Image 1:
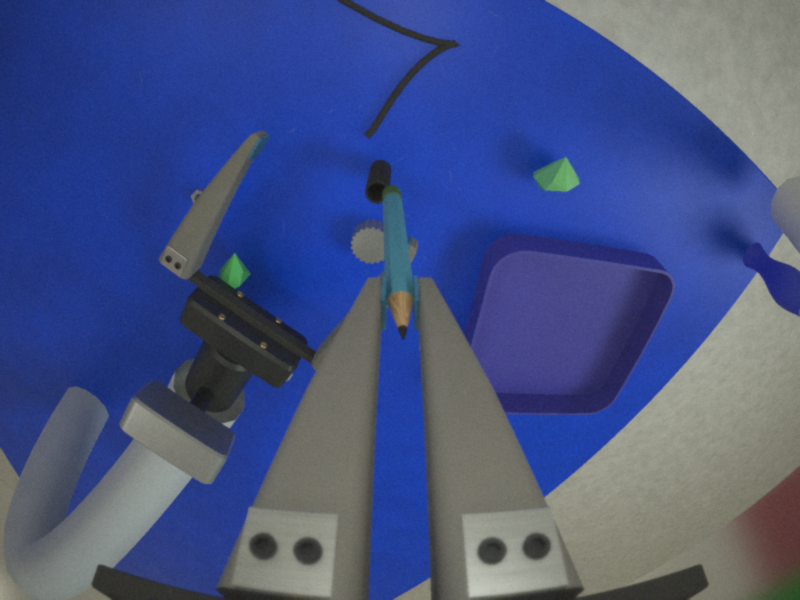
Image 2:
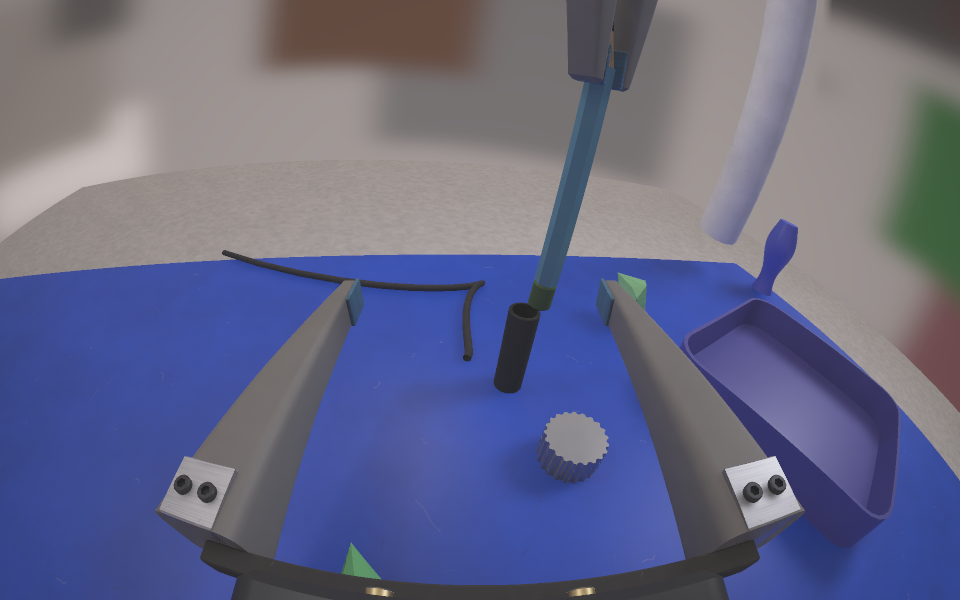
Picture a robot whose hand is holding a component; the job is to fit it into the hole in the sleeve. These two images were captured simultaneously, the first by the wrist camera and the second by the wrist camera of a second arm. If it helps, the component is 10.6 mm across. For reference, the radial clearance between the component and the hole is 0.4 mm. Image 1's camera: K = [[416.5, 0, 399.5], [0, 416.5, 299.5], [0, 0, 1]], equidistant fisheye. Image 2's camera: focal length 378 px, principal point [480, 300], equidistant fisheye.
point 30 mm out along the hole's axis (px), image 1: [374, 212]
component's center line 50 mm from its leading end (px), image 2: [568, 201]
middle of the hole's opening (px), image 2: [524, 310]
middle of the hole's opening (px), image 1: [377, 192]
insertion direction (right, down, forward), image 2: [-0.13, 0.84, 0.52]
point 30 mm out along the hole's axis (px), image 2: [538, 249]

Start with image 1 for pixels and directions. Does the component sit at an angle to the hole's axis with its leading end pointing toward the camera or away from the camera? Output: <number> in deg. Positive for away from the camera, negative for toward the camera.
-1
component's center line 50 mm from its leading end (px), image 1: [394, 231]
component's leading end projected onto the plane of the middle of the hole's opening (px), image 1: [391, 192]
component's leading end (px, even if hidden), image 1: [391, 193]
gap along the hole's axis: 0.4 mm
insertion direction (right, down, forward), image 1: [0.00, -0.57, 0.82]
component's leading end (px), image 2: [538, 305]

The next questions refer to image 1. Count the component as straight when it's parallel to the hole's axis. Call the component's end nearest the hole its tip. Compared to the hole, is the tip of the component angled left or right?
Left.

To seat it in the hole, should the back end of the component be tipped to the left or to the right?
left
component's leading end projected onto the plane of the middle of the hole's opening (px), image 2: [538, 306]

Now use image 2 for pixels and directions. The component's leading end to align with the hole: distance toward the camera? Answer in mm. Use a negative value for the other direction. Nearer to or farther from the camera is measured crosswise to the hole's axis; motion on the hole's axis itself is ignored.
6.2

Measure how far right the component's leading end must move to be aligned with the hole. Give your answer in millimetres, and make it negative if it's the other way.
-5.5

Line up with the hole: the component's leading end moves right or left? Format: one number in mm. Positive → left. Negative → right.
5.5
